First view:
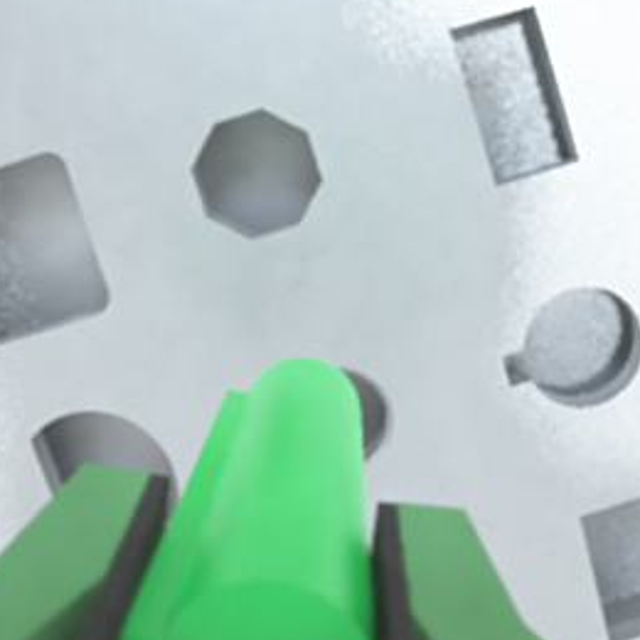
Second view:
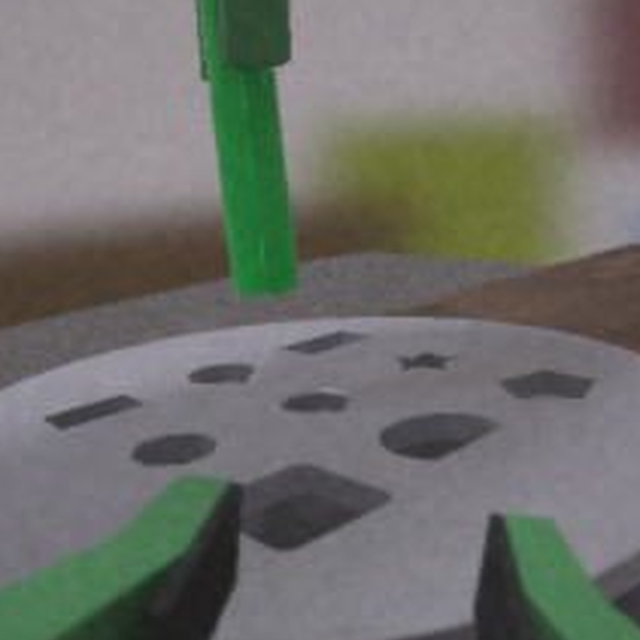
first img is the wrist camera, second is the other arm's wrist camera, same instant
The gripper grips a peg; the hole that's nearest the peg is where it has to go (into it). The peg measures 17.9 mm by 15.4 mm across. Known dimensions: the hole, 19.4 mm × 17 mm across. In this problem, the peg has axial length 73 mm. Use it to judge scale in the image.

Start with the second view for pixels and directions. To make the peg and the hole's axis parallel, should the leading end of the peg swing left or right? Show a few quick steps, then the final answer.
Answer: Leading end at (267, 287)
50 mm back along its center line: (241, 75)
If it were straight, that would be at (251, 74)
The difference has a component of 10.1 px left
At about 4.4 px/mm, that's 10.1 / 4.4 = 2.3 mm
Its tail end leans asin(2.3 / 50) = 3° that way, so its leading end points right
Answer: left

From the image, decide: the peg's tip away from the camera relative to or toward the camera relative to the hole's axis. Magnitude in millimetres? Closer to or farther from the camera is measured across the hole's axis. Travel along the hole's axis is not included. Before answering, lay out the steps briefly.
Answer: The second view: leading end at (267, 287), hole at (315, 399)
The first view: leading end at (301, 413), hole at (336, 422)
Let g be the gap along the axis, d the offset away from the second view's camera, and s the offset to the right in the second view
s ≈ -9.2 mm
In the second view it looks 27.1 mm out along the axis: 0.95 g + 0.31 d + 0.01 s = 27.1
In the first view it looks -4.6 mm across the axis (right is positive): 0.93 d - 0.36 s = -4.6
Solving: g = 31.4 mm, d = -8.5 mm
Answer: 8.5 mm toward

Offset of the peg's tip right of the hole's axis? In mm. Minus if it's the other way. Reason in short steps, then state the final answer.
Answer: Leading end at (267, 287), hole at (315, 399)
Gap along the axis ≈ 31.3 mm
Pushed straight in, it lands at (279, 413)
Its miss has a component of 36.8 px left
Scale that way ≈ 4.01 px/mm
Offset = 36.8 / 4.01 = 9.2 mm
Answer: -9.2

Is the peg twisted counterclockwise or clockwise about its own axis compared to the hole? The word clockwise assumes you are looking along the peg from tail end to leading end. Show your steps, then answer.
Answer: Across its leading end, its midline runs from (236, 293) to (298, 282)
Matched to the hole, that would run from (241, 295) to (292, 280)
So it's rolled about 24° clockwise
Answer: clockwise
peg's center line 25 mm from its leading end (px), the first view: (293, 471)
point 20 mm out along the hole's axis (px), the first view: (336, 465)
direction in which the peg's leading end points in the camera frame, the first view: [0.04, -0.14, 0.99]
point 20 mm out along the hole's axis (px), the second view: (308, 323)
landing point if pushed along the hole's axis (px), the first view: (307, 354)
